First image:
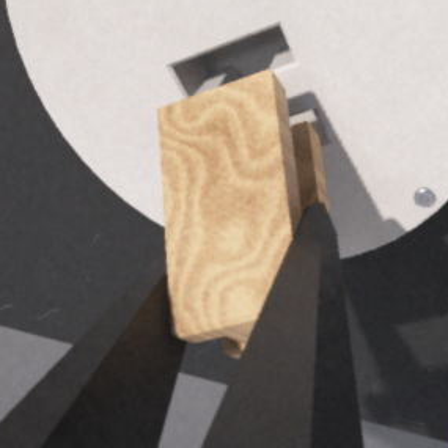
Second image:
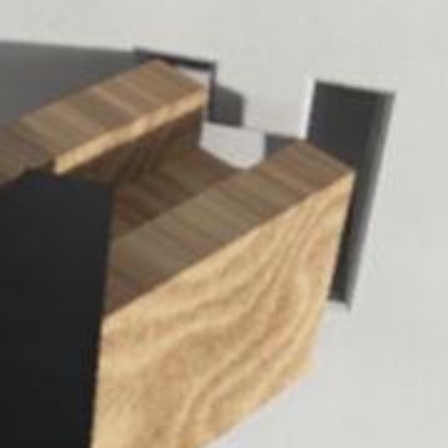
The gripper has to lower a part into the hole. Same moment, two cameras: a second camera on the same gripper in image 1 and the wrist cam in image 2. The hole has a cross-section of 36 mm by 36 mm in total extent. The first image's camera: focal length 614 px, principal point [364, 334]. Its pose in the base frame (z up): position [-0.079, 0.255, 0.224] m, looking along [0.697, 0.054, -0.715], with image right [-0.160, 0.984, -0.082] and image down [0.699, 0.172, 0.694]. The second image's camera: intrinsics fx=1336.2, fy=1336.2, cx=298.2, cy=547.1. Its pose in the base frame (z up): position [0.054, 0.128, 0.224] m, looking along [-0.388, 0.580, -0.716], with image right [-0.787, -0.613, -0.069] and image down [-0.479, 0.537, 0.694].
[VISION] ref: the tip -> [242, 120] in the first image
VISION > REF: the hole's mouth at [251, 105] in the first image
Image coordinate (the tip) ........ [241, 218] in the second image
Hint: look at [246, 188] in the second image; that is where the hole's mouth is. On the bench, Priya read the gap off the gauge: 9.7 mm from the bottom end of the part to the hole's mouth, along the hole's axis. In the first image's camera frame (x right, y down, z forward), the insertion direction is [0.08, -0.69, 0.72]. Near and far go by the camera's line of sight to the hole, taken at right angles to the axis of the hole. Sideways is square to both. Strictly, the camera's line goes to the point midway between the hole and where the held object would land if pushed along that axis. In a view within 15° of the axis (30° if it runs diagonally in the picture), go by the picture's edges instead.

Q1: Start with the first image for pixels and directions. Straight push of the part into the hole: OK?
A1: Not yet. Swing the part's rear end 27 degrees left and 21 degrees closer to the camera, pivoting on its tip. Turn it 2 degrees counterclockwise, as seen from its rear end. Then push it straight in.
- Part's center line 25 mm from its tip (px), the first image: [251, 196]
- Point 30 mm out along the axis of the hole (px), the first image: [228, 152]
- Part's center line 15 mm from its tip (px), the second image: [173, 257]
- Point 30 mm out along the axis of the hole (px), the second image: [225, 300]
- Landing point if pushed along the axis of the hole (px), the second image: [248, 184]
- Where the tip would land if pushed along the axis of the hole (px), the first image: [249, 106]
